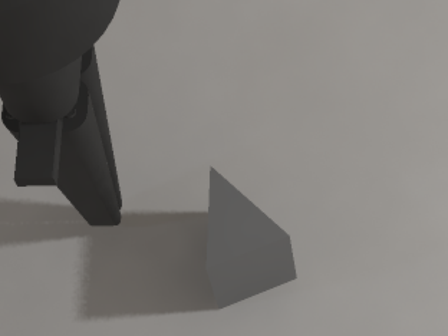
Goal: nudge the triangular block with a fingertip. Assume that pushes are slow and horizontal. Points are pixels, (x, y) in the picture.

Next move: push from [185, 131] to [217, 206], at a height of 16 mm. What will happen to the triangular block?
It slides along with almost no turn.
